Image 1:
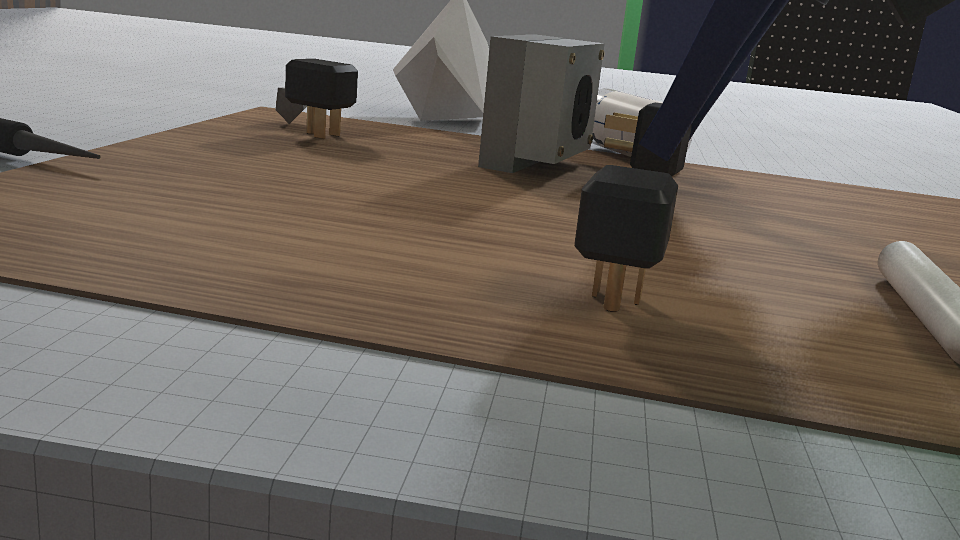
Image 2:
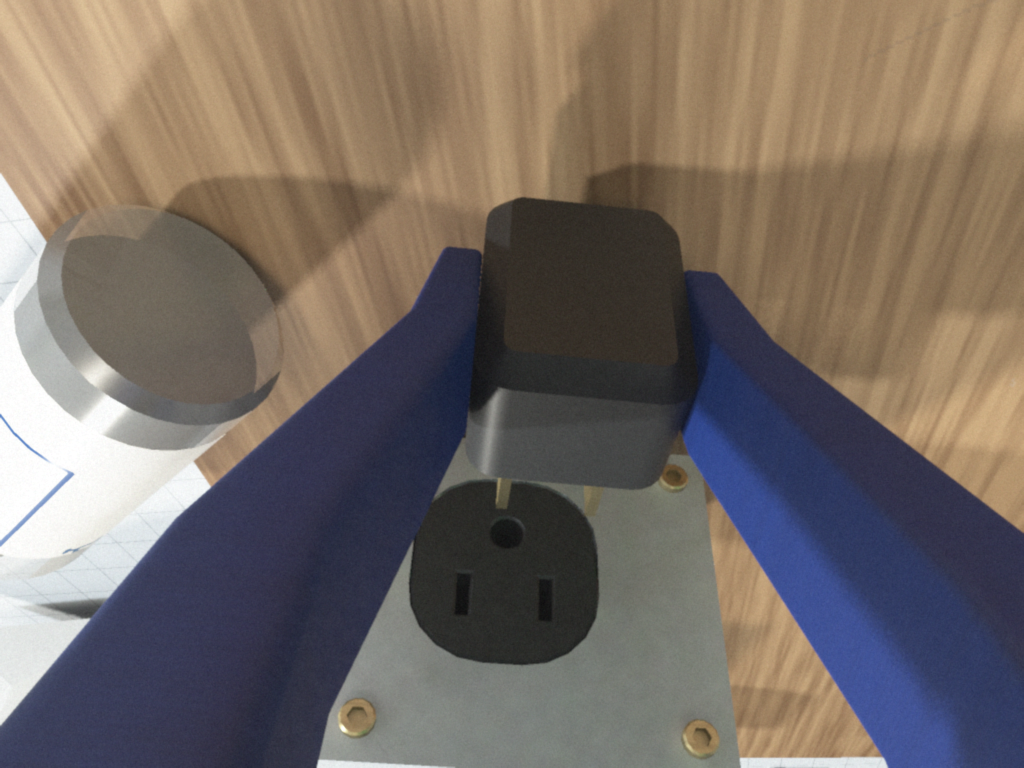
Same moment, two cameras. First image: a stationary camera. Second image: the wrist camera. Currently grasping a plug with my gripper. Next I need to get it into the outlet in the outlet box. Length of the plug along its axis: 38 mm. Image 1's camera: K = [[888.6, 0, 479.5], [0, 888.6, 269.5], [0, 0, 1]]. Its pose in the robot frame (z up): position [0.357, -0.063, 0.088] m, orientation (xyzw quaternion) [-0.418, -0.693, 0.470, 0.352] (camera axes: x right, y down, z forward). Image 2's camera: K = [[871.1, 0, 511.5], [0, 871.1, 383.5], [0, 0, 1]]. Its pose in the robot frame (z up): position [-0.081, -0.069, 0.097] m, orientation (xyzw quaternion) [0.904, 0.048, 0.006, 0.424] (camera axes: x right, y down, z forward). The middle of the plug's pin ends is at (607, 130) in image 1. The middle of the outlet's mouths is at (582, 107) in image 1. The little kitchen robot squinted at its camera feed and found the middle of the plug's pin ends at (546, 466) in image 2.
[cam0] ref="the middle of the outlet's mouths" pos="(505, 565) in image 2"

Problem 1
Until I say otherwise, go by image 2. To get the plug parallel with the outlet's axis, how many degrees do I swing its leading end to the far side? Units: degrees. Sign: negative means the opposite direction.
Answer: 1
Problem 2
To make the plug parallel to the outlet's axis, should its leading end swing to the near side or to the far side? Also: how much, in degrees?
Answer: Far side, 1°
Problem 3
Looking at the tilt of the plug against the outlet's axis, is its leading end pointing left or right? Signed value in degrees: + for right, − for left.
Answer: 0
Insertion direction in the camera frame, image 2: [-0.09, 0.64, 0.77]
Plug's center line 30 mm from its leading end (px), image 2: (577, 325)
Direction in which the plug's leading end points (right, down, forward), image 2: [-0.10, 0.65, 0.75]
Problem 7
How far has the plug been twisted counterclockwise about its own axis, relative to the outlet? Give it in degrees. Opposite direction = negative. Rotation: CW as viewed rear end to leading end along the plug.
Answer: -1
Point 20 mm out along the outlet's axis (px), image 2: (518, 496)
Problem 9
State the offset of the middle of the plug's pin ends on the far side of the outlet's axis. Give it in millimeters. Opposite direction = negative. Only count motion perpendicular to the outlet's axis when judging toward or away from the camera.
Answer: 9.1
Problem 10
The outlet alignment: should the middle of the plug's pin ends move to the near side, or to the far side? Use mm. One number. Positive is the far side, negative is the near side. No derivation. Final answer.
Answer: -9.1
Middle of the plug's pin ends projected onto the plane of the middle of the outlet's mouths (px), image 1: (577, 125)
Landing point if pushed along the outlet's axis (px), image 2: (534, 519)
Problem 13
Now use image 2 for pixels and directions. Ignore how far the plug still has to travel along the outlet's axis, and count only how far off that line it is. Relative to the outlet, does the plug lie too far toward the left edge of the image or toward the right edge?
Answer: It lies too far toward the right edge.
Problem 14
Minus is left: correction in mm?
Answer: -3.1 mm
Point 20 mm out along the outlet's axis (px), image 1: (621, 113)
